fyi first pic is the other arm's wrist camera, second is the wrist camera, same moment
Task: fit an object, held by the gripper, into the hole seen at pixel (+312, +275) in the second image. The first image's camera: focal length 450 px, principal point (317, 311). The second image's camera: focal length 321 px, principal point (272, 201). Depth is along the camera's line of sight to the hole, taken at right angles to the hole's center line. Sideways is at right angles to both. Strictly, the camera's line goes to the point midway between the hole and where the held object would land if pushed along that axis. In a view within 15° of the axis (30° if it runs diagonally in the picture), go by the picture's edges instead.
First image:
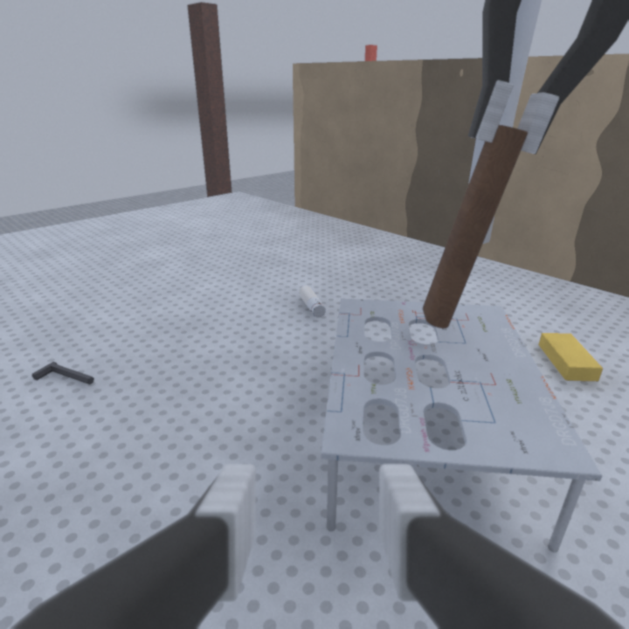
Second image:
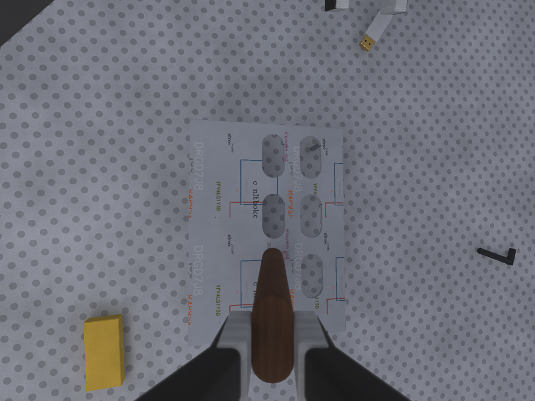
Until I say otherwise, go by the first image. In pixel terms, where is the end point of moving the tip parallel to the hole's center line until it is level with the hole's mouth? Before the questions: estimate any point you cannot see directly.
(431, 337)
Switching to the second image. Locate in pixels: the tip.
(272, 269)
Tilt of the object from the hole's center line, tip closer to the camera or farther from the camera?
Farther
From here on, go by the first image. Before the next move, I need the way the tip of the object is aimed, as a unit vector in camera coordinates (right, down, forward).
[-0.24, 0.88, 0.41]
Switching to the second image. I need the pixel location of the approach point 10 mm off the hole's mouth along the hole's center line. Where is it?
(316, 278)
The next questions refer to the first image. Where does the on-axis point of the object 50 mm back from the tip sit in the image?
(462, 246)
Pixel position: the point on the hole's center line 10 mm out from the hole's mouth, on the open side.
(378, 315)
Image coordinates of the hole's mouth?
(378, 328)
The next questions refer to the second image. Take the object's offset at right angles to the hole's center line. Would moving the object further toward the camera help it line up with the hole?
No
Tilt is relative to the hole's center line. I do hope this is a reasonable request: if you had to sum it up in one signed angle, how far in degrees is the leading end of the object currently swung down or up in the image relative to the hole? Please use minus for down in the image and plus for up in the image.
+9°
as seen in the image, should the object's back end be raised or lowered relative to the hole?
it should be raised.
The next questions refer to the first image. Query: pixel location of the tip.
(434, 317)
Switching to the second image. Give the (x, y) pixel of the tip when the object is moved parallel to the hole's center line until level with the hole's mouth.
(268, 266)
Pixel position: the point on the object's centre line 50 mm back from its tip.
(272, 287)
